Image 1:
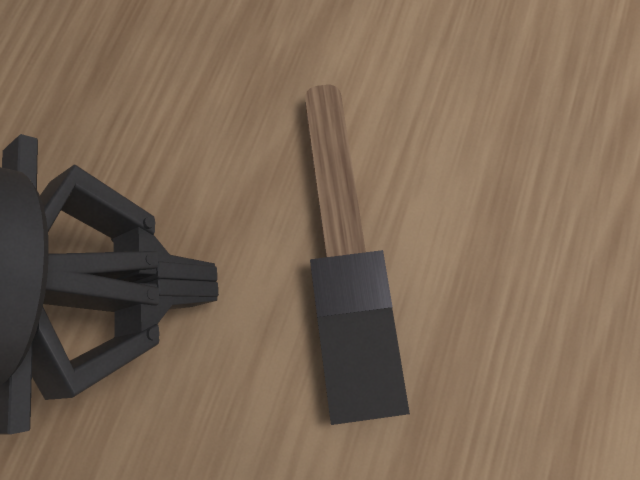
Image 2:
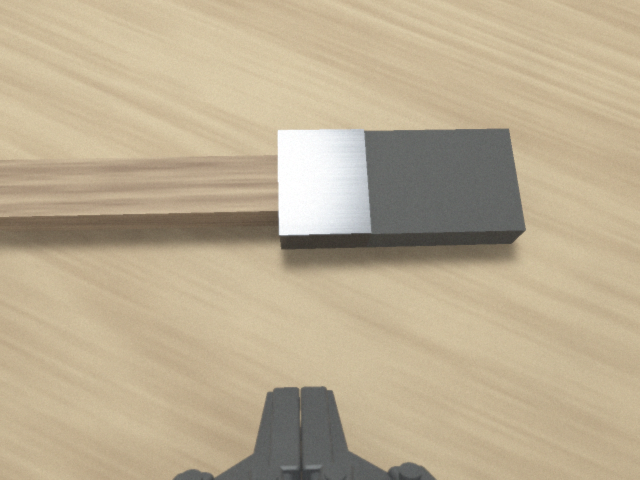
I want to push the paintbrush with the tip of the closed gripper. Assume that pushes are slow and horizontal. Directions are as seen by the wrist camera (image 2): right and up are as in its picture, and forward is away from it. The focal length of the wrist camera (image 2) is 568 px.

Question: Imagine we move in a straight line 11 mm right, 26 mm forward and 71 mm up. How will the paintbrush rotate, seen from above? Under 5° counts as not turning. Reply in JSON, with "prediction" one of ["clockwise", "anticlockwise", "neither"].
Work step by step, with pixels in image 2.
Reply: The push goes from (300, 422) to (338, 163).
In image 2, it goes mostly up.
The center of mass is at (284, 190).
The push's line passes right of the center of mass.
Pushing up, right of the center of mass, turns it counterclockwise.
Answer: {"prediction": "anticlockwise"}
